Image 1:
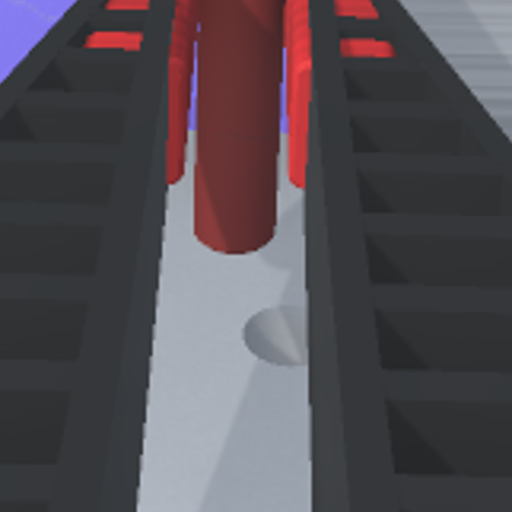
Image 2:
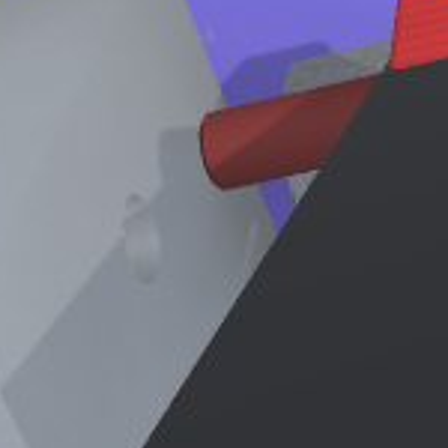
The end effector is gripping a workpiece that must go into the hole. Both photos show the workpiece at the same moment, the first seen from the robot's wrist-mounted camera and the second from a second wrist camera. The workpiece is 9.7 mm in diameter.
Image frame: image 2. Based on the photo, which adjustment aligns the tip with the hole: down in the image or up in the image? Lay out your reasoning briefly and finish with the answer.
Tip at [212, 152], hole at [142, 238]
Gap along the axis ≈ 10.5 mm
Pushed straight in, it lands at [130, 171]
Its miss has a component of 68.8 px up in the image
Scale that way ≈ 8.3 px/mm
Offset = 68.8 / 8.3 = 8.3 mm
=> Down
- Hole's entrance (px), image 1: [289, 335]
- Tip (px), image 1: [234, 233]
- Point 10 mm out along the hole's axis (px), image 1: [293, 262]
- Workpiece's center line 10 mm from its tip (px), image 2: [290, 134]
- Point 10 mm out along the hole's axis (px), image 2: [220, 221]
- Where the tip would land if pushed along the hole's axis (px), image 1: [231, 307]
